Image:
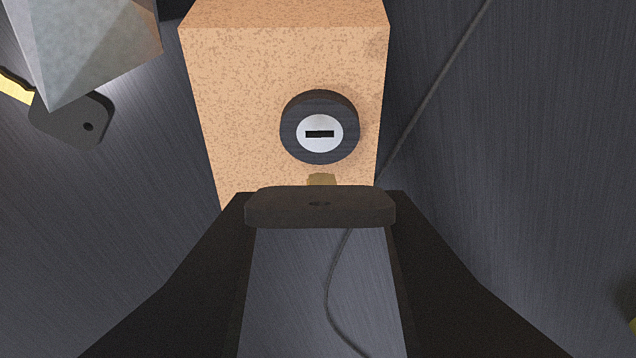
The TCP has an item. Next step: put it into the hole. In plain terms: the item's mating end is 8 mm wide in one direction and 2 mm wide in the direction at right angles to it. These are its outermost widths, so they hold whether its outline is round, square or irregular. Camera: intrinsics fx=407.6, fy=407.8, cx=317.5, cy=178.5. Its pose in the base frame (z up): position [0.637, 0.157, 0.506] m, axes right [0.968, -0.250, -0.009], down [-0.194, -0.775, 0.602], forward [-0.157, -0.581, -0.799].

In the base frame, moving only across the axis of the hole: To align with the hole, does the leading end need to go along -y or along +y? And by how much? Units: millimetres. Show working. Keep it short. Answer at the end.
Move right ≈ -0.2 mm, along [0.97, -0.25, 0.00]
Move farther from the camera ≈ -6.1 mm, along [-0.25, -0.96, -0.09]
y: -0.2 × -0.25 + -6.1 × -0.96 = 5.9 mm
Answer: 5.9 mm +y
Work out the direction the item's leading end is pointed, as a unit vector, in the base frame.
[-0.12, -0.47, -0.87]
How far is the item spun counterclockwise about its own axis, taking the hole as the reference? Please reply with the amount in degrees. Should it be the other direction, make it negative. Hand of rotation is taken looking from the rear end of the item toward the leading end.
0
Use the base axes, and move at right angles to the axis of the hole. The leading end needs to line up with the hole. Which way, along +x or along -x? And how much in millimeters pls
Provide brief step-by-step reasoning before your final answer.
Move right ≈ -0.2 mm, along [0.97, -0.25, 0.00]
Move farther from the camera ≈ -6.1 mm, along [-0.25, -0.96, -0.09]
x: -0.2 × 0.97 + -6.1 × -0.25 = 1.3 mm
Answer: 1.3 mm +x
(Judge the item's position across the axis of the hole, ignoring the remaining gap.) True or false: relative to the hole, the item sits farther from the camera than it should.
True
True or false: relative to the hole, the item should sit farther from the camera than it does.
False
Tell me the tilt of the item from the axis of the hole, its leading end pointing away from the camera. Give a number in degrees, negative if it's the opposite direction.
34
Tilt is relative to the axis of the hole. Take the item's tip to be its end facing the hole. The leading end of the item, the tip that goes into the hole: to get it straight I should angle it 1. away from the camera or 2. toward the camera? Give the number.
2
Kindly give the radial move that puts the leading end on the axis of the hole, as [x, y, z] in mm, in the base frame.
[1.3, 5.9, 0.5]
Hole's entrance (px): [319, 134]
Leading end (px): [320, 176]
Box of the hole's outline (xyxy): [305, 130, 334, 137]
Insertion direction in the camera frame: [0.01, -0.67, 0.74]
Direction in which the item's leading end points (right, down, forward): [0.01, -0.14, 0.99]
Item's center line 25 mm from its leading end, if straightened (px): [319, 244]
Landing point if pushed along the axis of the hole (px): [320, 150]
